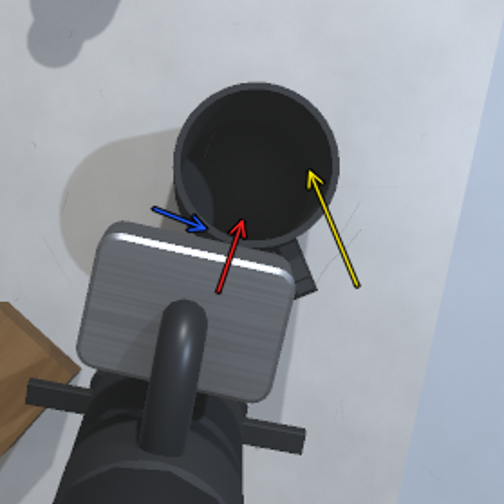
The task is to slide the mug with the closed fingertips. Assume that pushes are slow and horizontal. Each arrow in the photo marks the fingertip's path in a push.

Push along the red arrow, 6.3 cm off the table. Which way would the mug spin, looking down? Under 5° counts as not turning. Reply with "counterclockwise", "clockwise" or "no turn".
no turn
